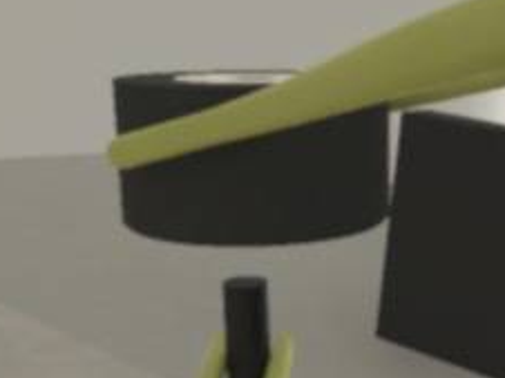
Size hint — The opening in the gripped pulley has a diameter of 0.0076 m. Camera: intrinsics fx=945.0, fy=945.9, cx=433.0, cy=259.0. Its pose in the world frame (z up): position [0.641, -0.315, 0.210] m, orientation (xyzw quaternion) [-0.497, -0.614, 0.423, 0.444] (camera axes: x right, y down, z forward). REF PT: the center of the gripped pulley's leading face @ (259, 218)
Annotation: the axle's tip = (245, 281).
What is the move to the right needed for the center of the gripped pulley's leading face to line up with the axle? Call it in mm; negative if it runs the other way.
-2.5

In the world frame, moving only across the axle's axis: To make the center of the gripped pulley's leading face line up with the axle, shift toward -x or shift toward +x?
-x

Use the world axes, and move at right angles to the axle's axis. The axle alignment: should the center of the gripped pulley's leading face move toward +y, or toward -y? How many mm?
3.2 mm -y

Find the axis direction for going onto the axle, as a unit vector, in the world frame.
[-0.01, 0.11, -0.99]

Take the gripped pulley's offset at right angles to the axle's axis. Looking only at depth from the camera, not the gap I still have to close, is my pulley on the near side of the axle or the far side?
It's on the near side.

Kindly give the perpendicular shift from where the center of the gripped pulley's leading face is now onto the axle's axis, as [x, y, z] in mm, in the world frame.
[-1.8, -3.2, -0.4]

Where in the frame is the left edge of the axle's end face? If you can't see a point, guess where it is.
(222, 282)

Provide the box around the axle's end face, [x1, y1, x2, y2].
[222, 275, 268, 287]

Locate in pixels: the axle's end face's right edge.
(268, 280)

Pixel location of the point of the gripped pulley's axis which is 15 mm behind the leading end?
(255, 121)

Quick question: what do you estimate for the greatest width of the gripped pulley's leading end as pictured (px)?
265

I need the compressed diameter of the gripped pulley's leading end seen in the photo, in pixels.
53

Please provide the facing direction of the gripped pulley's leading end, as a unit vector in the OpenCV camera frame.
[-0.01, 0.97, 0.25]

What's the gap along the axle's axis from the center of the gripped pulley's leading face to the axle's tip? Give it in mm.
11.0 mm

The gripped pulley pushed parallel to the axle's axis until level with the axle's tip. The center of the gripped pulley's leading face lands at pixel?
(261, 285)

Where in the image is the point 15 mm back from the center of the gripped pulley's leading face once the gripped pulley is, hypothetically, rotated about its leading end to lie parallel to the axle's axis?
(255, 121)
